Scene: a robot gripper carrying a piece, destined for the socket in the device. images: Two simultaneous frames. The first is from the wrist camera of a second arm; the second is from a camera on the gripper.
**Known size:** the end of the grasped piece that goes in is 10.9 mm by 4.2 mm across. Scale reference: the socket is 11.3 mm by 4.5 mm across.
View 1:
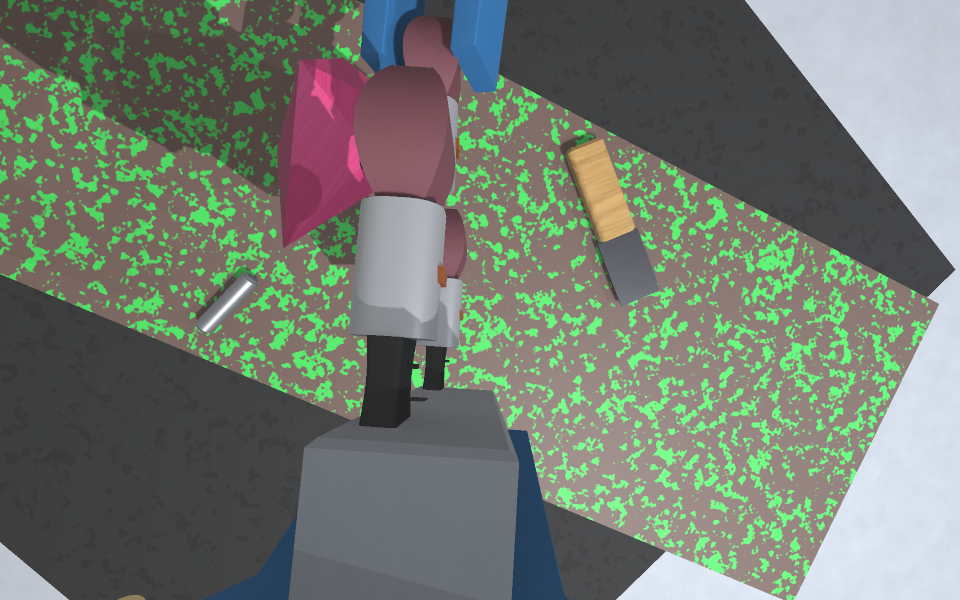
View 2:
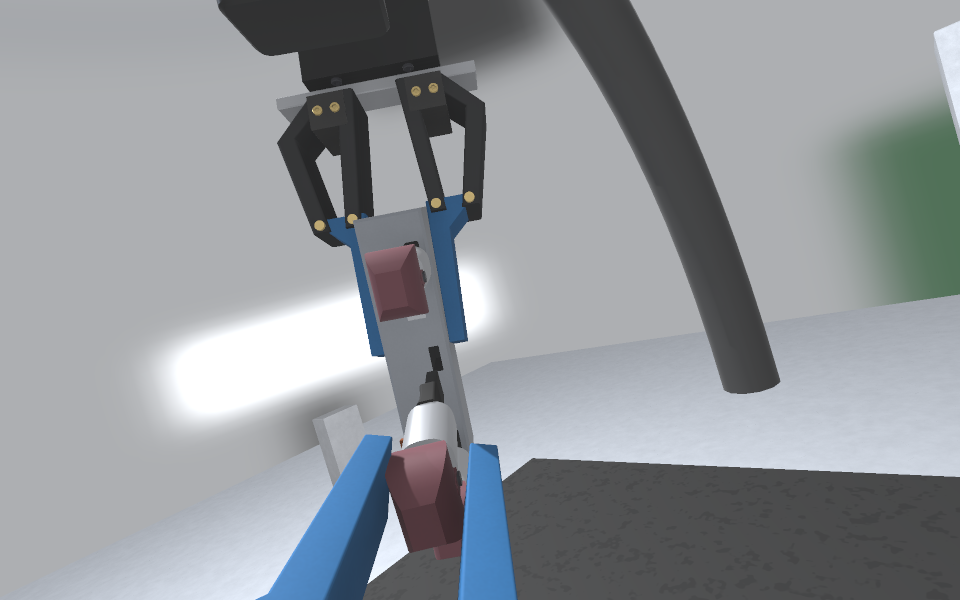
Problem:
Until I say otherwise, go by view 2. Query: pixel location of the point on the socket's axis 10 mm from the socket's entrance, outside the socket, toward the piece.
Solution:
(434, 366)

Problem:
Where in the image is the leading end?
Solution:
(435, 383)

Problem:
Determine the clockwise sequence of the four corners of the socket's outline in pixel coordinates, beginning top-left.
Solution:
(428, 347), (438, 345), (443, 370), (433, 372)

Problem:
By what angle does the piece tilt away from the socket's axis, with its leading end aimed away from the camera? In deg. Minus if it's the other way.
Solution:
-1

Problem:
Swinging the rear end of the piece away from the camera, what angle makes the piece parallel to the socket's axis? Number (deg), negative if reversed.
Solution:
-1

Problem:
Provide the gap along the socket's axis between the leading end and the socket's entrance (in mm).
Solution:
25

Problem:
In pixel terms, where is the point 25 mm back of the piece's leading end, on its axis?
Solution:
(433, 413)

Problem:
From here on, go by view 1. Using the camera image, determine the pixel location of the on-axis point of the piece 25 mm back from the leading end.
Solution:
(426, 214)

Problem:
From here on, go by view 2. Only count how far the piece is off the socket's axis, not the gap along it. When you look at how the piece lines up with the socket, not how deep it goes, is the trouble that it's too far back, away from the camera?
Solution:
Yes

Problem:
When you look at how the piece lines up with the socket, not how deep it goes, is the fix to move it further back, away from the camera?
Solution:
No

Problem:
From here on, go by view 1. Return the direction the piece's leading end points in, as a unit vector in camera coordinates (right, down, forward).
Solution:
[-0.03, 0.99, -0.14]

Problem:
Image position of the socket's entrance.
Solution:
(418, 399)

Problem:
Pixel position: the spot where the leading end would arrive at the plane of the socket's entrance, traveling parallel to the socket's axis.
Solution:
(414, 398)

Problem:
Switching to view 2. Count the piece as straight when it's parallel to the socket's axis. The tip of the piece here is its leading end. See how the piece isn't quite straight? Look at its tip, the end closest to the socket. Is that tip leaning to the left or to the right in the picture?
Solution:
Left

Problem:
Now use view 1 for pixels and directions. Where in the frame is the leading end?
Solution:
(422, 304)

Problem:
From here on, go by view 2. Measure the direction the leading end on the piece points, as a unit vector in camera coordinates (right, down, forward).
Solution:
[-0.06, -0.23, 0.97]

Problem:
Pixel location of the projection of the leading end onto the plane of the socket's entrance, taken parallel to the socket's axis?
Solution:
(439, 362)

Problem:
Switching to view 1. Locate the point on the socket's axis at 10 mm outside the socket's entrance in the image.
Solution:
(421, 360)

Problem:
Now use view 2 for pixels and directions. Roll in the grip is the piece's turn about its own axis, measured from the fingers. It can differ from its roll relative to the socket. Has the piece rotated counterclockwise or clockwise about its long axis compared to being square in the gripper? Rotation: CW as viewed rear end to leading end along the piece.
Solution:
counterclockwise

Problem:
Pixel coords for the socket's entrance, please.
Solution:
(435, 358)

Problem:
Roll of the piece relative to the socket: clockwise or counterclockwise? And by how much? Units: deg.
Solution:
3 degrees counterclockwise

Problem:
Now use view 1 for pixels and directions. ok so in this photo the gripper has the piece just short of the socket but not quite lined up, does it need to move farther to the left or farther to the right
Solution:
farther to the right

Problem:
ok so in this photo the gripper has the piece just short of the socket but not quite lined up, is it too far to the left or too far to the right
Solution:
too far to the left
